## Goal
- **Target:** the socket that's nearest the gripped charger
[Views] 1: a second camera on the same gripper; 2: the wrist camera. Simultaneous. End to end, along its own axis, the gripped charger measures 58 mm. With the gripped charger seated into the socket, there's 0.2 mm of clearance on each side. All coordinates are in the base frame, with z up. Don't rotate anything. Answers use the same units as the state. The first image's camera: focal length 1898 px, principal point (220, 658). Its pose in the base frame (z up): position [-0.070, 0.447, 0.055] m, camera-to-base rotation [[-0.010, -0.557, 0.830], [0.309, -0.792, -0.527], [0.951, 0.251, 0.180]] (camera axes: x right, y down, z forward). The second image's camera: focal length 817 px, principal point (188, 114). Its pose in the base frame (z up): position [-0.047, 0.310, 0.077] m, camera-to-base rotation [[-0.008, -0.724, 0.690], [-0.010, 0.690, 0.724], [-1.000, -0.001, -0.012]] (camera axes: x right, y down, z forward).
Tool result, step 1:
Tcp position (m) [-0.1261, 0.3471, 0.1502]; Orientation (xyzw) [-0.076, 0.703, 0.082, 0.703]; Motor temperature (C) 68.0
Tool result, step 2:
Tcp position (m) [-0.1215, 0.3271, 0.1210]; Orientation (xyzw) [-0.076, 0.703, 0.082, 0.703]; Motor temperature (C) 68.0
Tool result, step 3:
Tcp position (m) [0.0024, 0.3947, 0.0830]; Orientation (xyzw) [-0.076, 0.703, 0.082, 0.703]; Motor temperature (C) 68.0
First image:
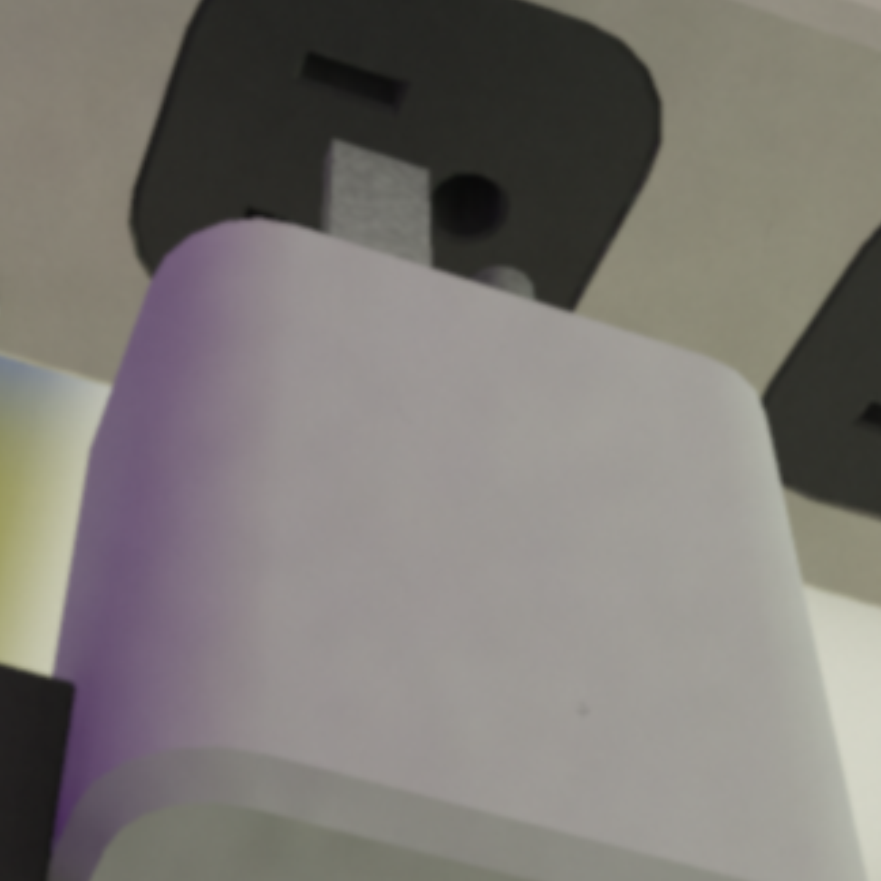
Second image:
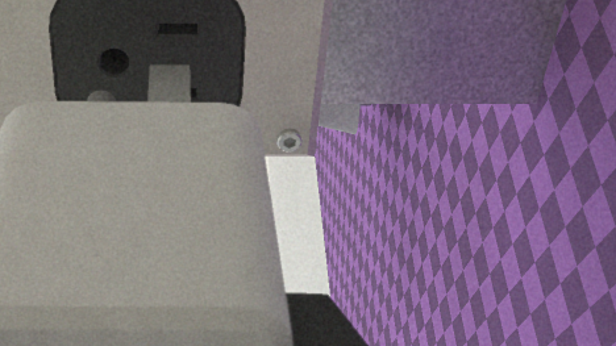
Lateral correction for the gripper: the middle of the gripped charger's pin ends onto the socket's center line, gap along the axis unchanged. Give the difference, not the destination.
[0.0002, -0.0010, -0.0013]
